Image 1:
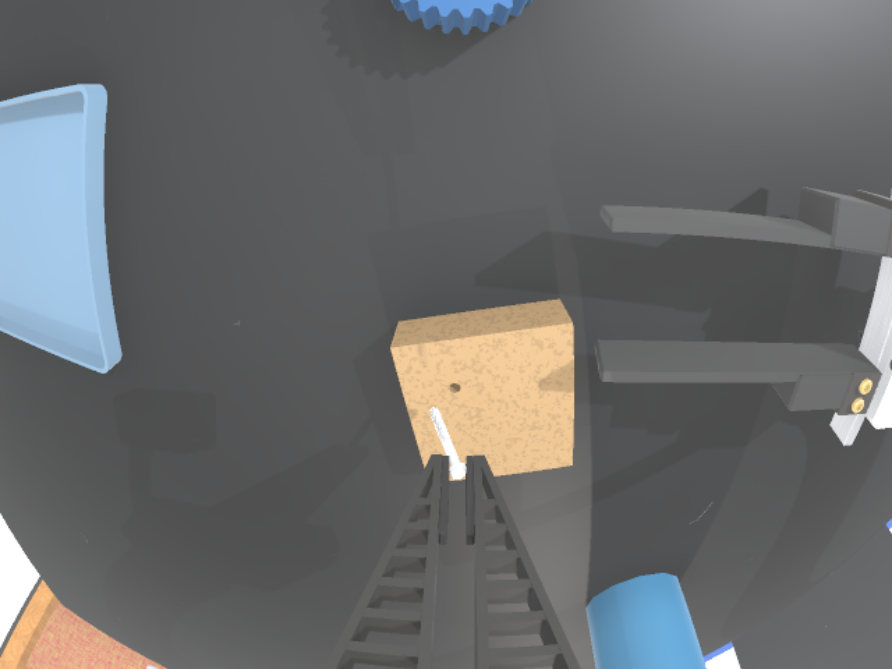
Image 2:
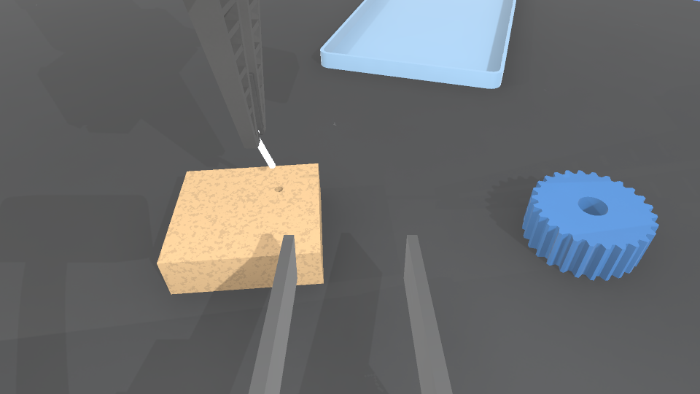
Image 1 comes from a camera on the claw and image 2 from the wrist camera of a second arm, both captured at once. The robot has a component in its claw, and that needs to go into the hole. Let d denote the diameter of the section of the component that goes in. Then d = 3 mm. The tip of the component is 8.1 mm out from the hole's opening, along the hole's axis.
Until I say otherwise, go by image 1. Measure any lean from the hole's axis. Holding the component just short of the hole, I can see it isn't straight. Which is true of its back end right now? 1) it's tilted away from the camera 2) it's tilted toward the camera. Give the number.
1
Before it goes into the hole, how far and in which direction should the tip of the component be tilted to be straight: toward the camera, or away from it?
7° away from the camera
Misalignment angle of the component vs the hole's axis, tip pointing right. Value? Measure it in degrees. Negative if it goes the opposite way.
-19
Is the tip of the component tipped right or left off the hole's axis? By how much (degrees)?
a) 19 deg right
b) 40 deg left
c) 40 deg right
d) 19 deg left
d
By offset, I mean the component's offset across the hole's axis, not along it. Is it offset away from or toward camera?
Away
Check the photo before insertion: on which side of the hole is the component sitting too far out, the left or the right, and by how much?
The left, 6 mm
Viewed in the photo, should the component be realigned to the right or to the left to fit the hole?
Right
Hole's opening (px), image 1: (454, 388)
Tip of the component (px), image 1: (433, 410)
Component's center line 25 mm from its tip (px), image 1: (458, 470)
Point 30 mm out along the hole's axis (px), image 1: (453, 450)
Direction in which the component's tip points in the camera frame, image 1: [-0.29, -0.56, 0.77]
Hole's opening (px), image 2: (278, 189)
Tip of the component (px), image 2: (272, 166)
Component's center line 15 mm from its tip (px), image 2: (261, 146)
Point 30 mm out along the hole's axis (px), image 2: (269, 133)
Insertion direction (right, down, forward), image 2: [0.02, 0.75, 0.66]
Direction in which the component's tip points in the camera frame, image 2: [0.18, 0.50, 0.85]
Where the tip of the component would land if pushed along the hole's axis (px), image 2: (274, 179)
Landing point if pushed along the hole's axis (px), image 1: (435, 395)
